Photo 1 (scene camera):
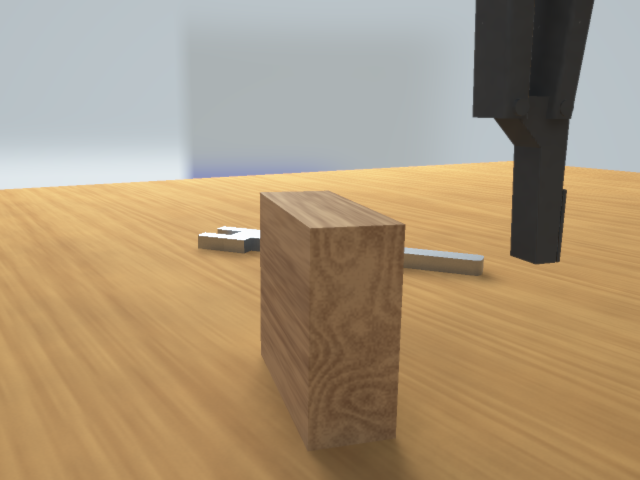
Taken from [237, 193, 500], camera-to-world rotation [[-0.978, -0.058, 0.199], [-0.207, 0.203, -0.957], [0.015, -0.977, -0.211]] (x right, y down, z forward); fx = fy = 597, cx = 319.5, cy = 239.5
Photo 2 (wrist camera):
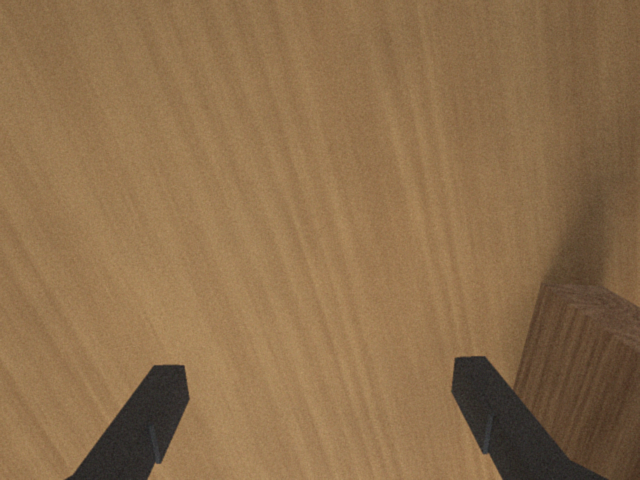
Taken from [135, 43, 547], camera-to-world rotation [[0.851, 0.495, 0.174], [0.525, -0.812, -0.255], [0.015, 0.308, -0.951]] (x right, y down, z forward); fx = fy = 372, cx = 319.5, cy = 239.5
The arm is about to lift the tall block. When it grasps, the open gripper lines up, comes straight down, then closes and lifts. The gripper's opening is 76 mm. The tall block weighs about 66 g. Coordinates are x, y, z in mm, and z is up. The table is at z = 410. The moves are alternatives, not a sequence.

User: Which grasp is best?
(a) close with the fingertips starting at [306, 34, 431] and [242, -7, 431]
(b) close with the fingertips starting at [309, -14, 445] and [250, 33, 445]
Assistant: (a)

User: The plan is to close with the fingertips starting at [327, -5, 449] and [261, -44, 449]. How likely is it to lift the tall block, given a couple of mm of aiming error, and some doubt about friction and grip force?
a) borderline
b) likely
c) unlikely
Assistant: c

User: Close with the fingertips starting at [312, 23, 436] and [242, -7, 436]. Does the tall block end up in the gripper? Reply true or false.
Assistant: true

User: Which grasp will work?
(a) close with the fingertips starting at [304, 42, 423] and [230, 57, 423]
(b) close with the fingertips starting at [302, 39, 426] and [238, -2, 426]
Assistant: (b)

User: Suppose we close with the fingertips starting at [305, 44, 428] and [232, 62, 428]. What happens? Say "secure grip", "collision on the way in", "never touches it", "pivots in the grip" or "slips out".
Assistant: slips out

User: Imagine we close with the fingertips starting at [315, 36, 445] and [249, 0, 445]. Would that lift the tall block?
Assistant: Yes

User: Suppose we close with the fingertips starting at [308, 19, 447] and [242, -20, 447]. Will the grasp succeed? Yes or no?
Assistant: Yes

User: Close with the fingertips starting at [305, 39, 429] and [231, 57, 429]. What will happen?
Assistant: It slips out as the fingers close.

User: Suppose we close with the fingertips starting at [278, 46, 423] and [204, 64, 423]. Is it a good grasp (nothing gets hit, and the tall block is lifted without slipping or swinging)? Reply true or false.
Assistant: false
